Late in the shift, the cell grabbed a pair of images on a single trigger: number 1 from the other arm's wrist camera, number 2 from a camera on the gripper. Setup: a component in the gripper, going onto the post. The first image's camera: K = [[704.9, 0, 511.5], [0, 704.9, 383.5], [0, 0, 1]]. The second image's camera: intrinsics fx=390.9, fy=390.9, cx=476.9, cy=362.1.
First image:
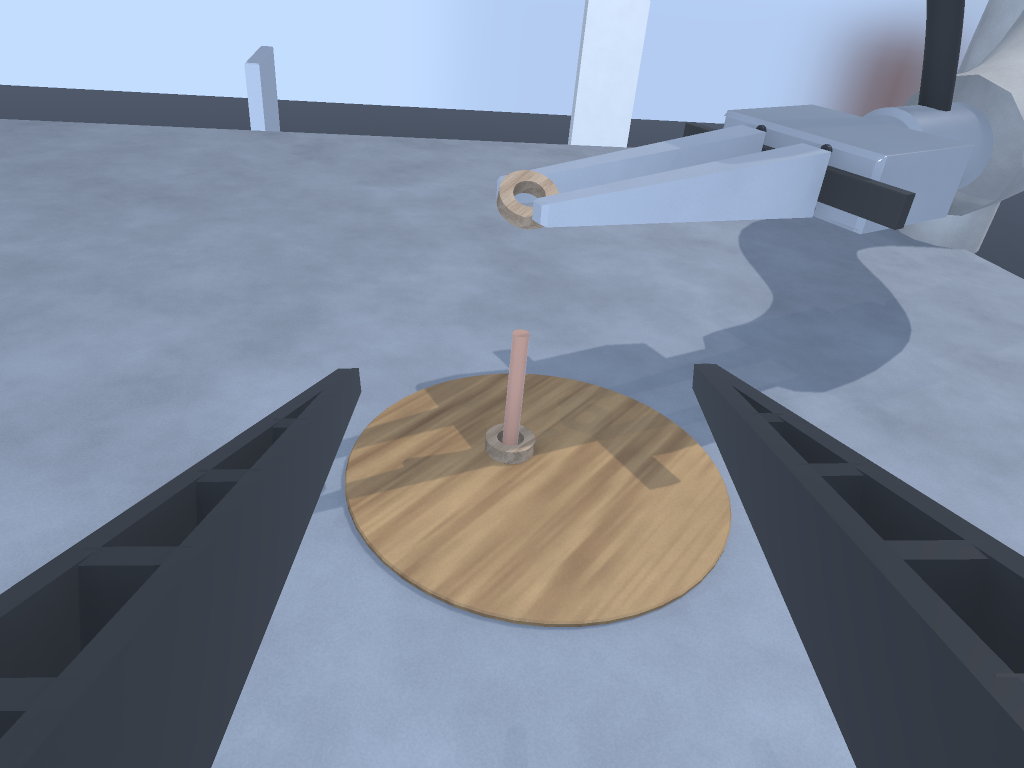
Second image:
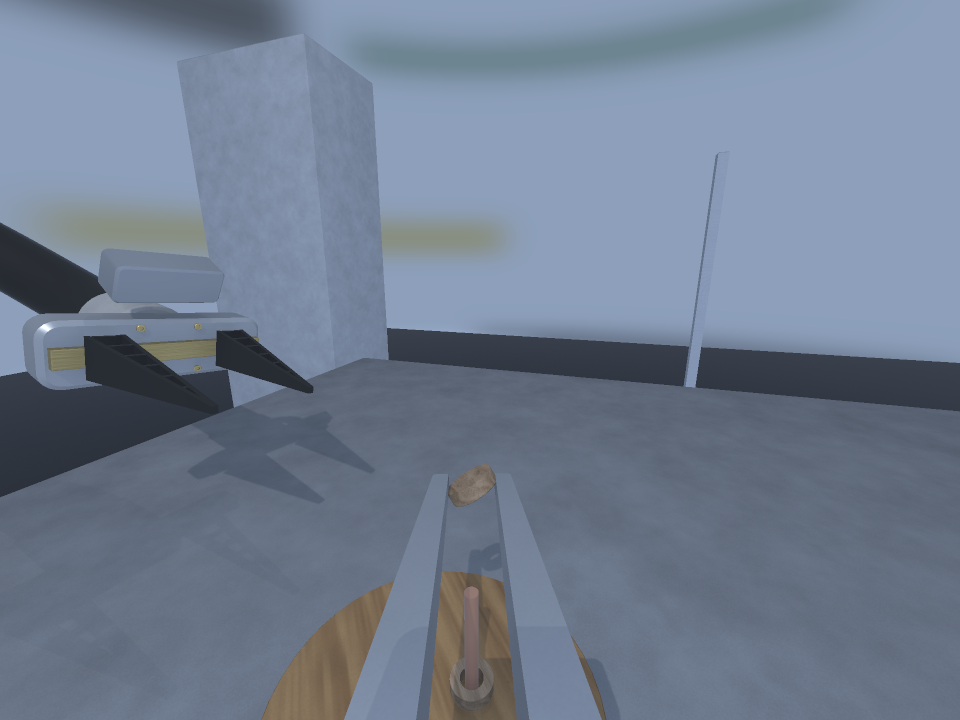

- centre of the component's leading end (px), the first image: [526, 205]
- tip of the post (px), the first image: [521, 333]
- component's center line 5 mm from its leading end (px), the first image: [528, 195]
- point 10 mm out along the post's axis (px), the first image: [523, 309]
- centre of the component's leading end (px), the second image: [475, 491]
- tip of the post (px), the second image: [471, 592]
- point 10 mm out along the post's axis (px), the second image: [471, 573]
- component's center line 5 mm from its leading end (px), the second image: [469, 480]
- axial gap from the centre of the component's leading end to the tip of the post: 49 mm
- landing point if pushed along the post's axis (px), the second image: [475, 588]
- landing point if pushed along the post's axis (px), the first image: [514, 331]

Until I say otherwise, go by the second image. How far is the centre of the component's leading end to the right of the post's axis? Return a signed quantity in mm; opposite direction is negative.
2

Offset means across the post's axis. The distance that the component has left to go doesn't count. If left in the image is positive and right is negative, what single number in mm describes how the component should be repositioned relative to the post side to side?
+2 mm

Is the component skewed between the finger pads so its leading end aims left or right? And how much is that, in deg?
right, 30°

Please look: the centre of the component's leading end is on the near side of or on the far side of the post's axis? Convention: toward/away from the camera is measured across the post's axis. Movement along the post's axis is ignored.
far side

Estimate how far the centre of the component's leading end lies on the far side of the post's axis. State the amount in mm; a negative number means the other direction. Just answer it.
2

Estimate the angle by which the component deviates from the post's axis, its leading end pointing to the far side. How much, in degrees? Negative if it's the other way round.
-12

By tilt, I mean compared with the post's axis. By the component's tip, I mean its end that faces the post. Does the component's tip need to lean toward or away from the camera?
It needs to lean away from the camera.

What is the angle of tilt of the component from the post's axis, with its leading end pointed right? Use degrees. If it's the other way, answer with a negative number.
30

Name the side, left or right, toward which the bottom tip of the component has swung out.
right
